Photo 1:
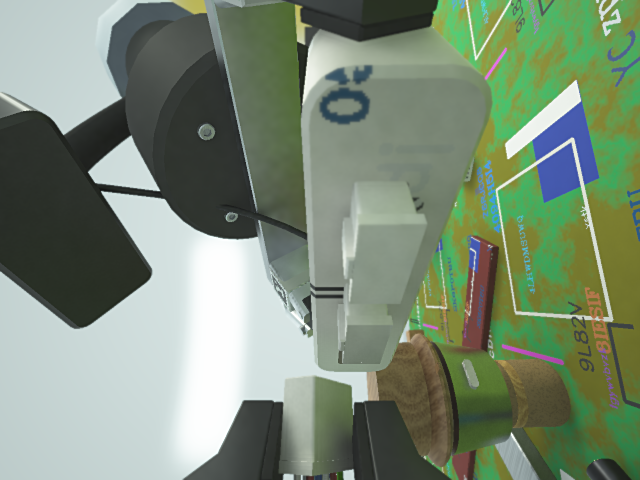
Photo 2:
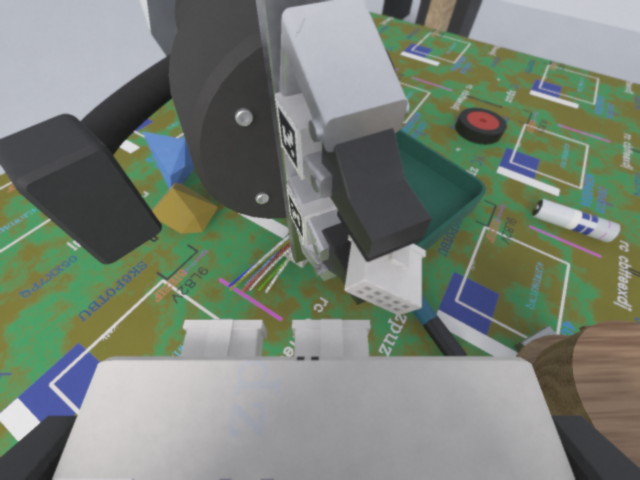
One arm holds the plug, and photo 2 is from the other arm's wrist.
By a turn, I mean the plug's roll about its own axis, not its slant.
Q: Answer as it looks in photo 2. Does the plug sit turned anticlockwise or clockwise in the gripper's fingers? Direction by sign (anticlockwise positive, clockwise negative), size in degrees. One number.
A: -31.5
